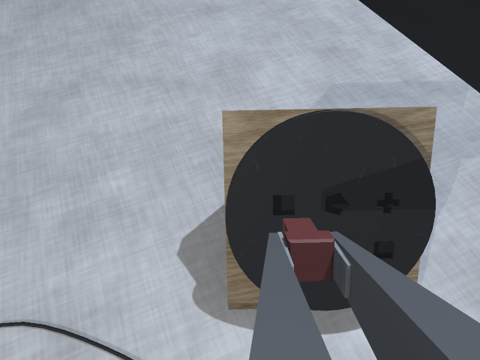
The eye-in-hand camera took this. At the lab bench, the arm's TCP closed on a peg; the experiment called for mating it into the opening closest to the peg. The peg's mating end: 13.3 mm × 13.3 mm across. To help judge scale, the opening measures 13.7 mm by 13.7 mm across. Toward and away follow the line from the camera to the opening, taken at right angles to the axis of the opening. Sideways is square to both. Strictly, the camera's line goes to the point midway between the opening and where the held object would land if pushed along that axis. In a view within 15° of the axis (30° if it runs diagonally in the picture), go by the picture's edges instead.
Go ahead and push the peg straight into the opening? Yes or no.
Yes. It's lined up and straight, so slide it straight in.
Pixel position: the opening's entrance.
(284, 205)
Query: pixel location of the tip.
(296, 230)
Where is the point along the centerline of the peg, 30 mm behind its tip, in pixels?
(309, 257)
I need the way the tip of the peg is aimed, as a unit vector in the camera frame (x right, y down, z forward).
[-0.01, -0.23, 0.97]
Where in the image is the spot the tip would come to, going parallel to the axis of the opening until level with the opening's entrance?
(284, 205)
